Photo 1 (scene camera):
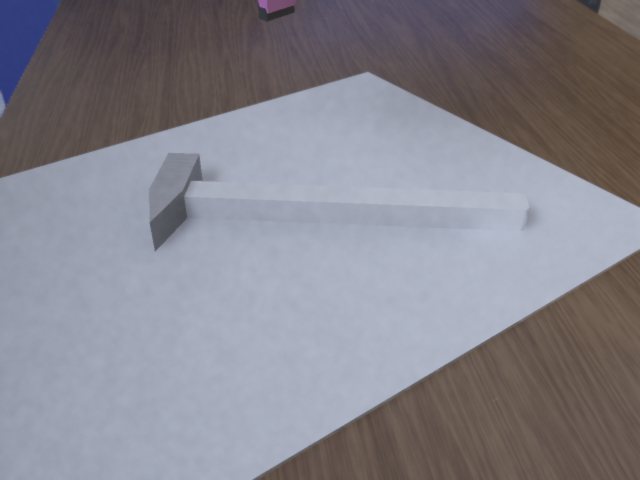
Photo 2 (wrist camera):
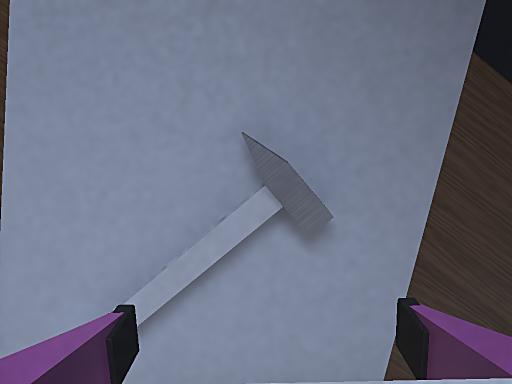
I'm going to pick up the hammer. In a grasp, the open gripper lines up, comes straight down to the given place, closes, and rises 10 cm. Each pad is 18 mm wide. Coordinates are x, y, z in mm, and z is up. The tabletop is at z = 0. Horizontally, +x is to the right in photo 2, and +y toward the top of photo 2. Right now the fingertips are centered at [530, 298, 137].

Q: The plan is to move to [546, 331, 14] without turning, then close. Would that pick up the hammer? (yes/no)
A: yes

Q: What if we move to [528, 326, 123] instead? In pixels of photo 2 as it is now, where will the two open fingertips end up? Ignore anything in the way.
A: [140, 250] and [382, 243]

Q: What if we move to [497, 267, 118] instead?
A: [85, 365] and [304, 360]

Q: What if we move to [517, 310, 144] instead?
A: [95, 310] and [370, 303]

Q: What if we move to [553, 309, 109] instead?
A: [205, 273] and [425, 267]
